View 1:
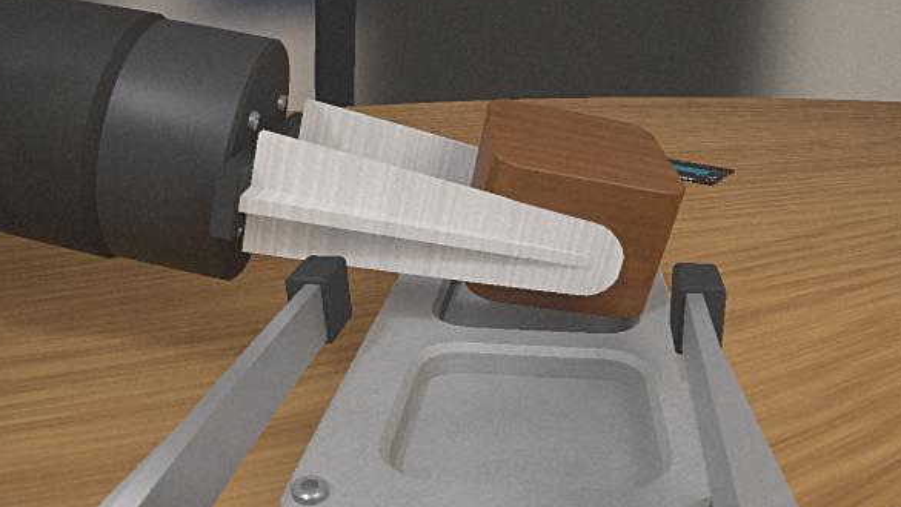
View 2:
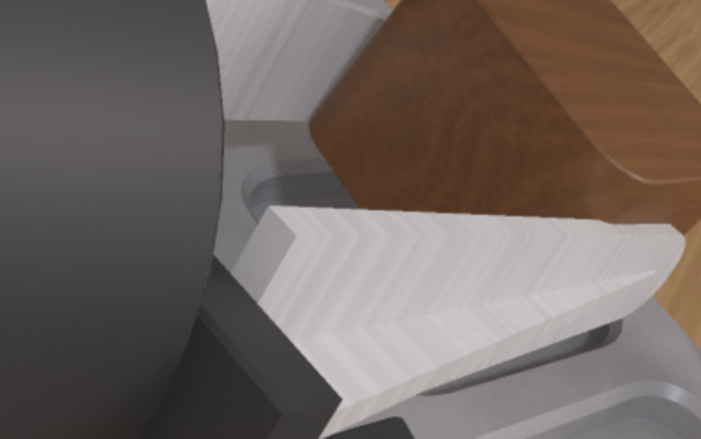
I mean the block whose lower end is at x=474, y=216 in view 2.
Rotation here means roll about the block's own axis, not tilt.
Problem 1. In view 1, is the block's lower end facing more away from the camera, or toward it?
away

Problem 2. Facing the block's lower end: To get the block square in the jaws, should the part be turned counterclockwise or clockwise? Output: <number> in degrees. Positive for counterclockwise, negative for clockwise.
1
